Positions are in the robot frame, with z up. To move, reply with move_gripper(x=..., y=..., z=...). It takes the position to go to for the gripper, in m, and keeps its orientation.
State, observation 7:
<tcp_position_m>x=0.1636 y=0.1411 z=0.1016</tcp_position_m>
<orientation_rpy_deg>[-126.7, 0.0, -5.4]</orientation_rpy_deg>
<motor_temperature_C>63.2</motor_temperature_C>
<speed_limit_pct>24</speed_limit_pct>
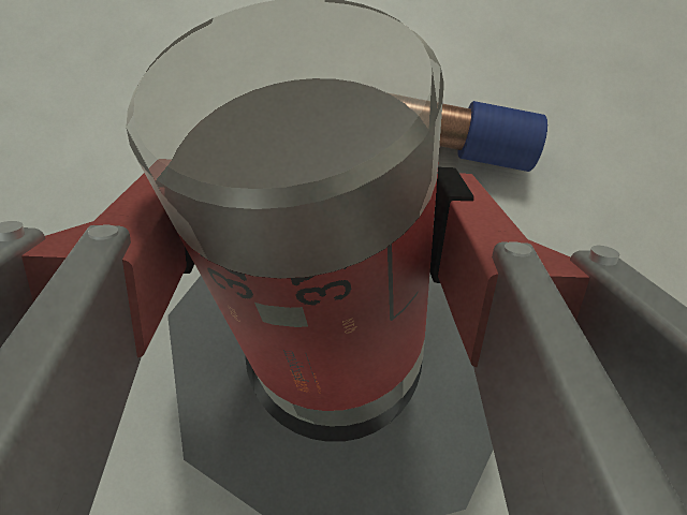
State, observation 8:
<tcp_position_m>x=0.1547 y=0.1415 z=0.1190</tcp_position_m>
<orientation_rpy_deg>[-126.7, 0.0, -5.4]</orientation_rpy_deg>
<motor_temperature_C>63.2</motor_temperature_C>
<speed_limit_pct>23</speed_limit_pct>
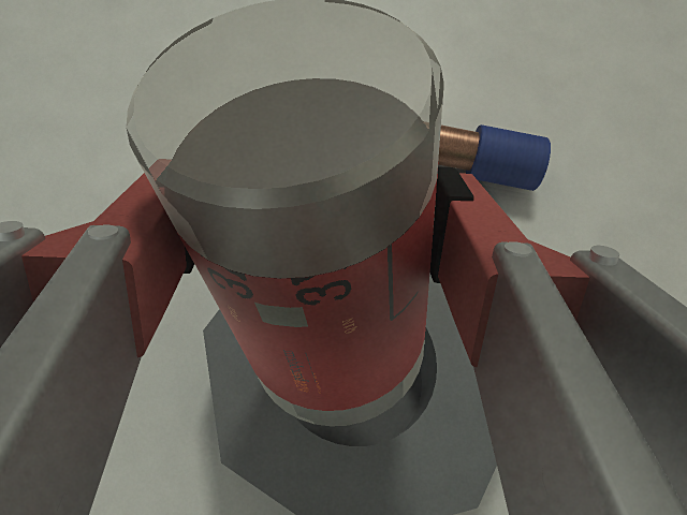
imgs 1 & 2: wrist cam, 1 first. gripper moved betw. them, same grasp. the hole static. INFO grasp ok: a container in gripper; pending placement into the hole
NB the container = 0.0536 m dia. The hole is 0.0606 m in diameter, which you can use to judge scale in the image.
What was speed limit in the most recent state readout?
23%
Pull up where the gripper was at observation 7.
x=0.1636 y=0.1411 z=0.1016
